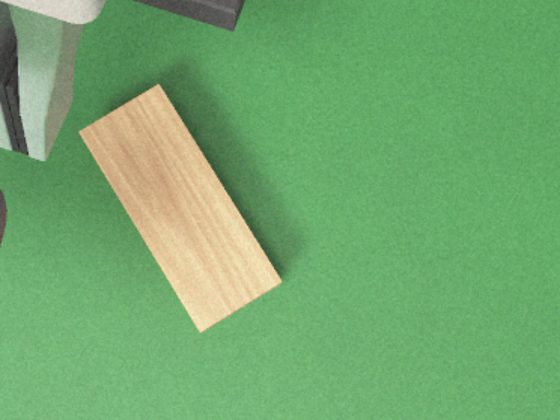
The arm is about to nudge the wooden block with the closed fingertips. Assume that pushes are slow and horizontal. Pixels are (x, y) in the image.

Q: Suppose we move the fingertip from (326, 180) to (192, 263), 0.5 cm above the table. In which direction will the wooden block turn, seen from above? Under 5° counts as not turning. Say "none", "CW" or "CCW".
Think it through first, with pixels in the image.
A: In the image, it goes mostly left.
The center of mass is at (180, 208).
The push's line passes below the center of mass.
Pushing left, below the center of mass, turns it clockwise.
Answer: CW
